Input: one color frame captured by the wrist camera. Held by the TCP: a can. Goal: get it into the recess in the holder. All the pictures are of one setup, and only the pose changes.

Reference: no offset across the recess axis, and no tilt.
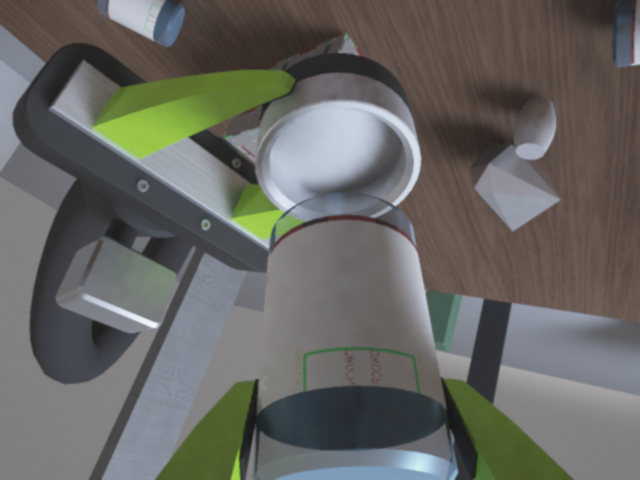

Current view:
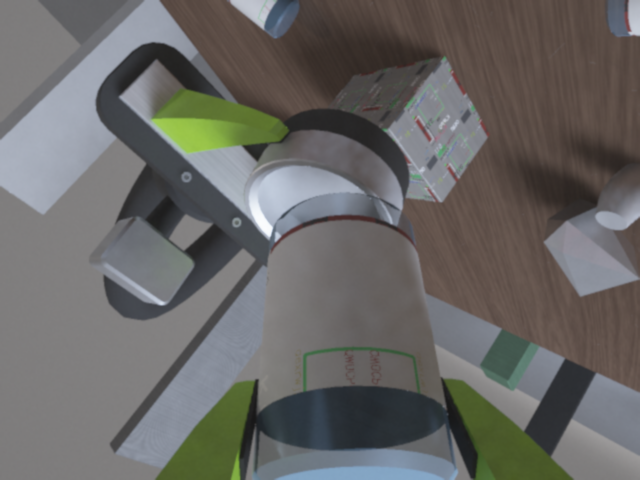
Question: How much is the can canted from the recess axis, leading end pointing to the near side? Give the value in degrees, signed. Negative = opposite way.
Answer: -6
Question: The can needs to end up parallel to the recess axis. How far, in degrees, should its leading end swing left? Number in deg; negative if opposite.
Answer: -18
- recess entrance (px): (315, 220)
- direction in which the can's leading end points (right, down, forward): [-0.01, -0.77, 0.64]
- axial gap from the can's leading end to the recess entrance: 15 mm

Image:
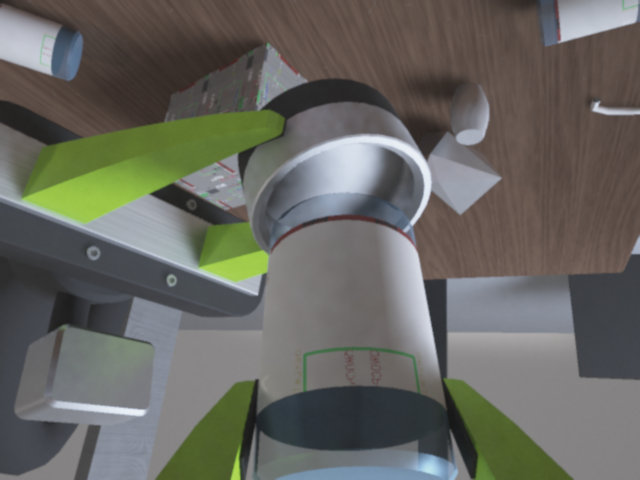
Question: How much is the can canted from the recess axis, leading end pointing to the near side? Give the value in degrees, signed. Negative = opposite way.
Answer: -4
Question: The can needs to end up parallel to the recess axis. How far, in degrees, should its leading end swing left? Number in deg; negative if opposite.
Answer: +13
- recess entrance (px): (343, 211)
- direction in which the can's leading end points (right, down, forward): [-0.01, -0.77, 0.64]
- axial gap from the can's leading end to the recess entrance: 5 mm

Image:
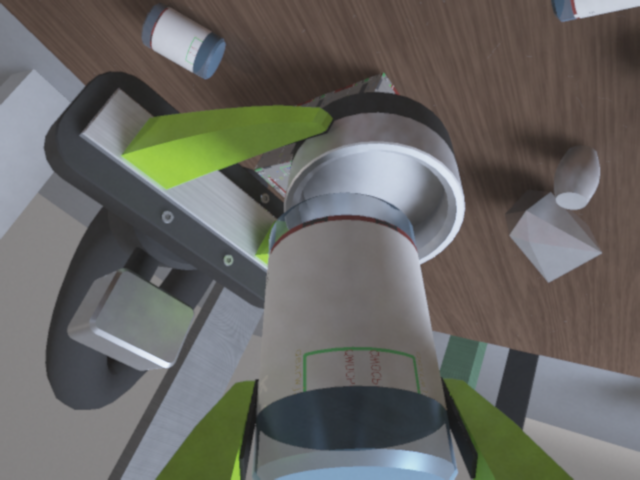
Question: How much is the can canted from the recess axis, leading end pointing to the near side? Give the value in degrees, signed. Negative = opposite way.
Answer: +4
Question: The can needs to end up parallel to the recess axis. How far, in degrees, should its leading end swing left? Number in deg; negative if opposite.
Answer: -4
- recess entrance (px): (372, 217)
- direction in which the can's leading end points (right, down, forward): [-0.01, -0.77, 0.64]
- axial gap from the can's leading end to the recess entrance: 8 mm

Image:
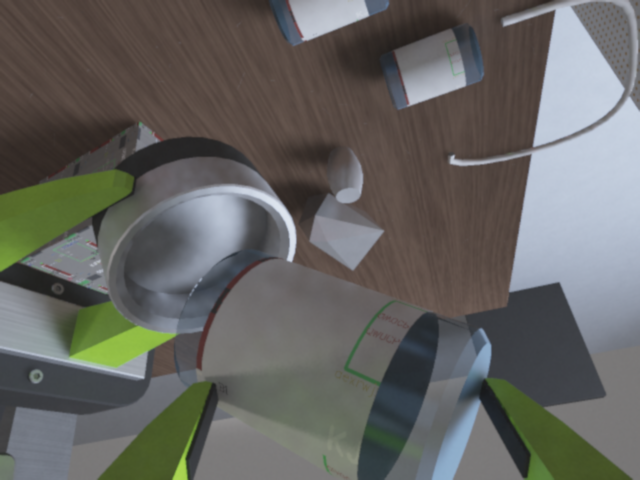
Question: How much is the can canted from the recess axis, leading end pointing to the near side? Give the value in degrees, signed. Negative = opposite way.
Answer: -5
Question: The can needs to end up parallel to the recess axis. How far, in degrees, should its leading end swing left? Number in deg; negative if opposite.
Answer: -30
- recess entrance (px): (210, 266)
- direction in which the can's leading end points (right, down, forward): [-0.83, -0.26, 0.49]
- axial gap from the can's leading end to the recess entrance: 12 mm

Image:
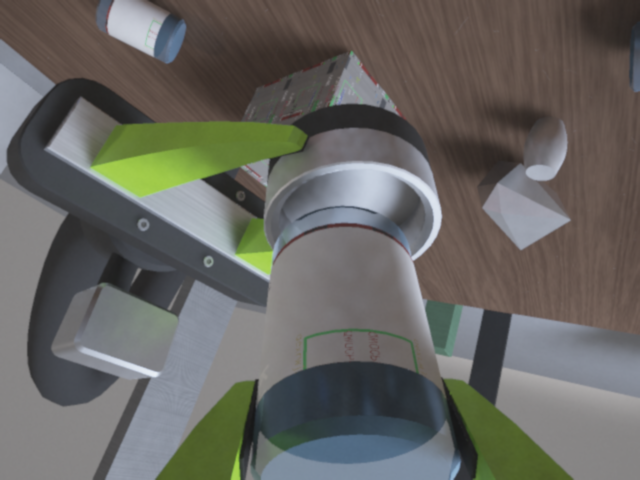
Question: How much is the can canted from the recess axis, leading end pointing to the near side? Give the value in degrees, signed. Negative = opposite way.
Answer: -11
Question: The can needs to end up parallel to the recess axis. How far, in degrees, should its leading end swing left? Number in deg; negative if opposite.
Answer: -1
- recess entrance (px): (352, 229)
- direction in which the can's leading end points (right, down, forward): [-0.01, -0.63, 0.77]
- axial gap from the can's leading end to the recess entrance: 7 mm

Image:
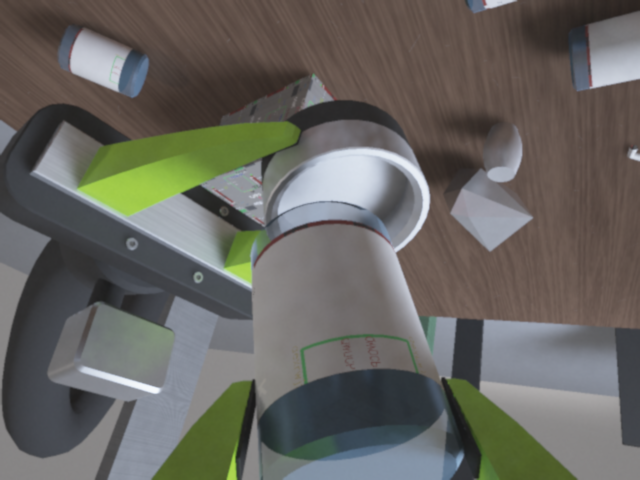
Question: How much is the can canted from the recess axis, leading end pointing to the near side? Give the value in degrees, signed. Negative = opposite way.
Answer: -3
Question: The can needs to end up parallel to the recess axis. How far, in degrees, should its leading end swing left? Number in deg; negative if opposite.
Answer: -1
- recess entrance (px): (347, 217)
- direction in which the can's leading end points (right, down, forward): [-0.13, -0.68, 0.72]
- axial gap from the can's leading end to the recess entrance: 13 mm

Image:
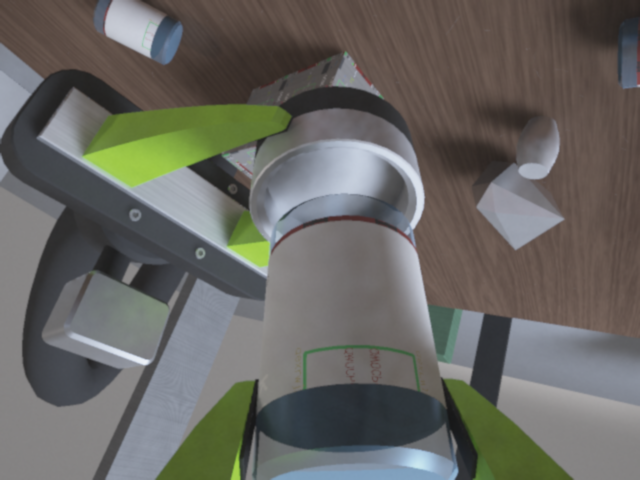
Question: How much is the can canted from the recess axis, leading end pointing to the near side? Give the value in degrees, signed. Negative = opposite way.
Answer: 0
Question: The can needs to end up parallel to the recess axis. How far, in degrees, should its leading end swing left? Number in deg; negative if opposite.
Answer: 0
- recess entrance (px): (336, 210)
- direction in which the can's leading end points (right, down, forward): [-0.01, -0.76, 0.65]
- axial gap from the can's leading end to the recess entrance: 12 mm
